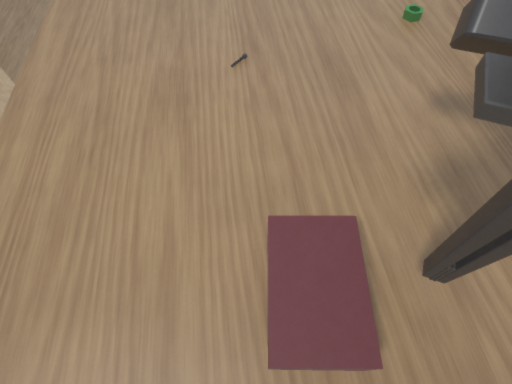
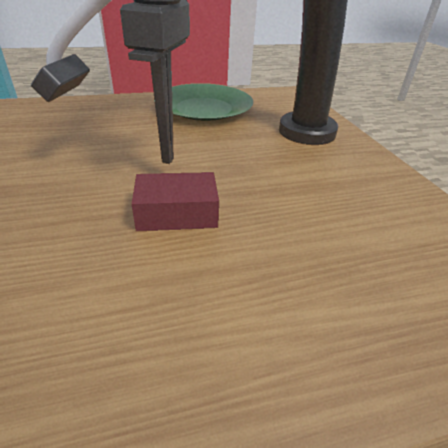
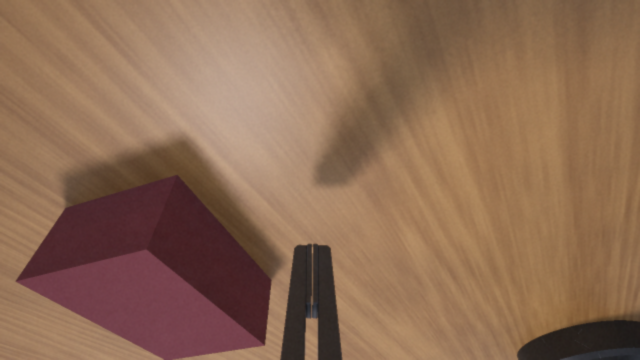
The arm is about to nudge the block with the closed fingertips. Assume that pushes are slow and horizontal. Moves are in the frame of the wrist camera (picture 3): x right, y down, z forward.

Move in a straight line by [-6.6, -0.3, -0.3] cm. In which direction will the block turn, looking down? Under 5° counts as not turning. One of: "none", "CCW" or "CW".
CCW
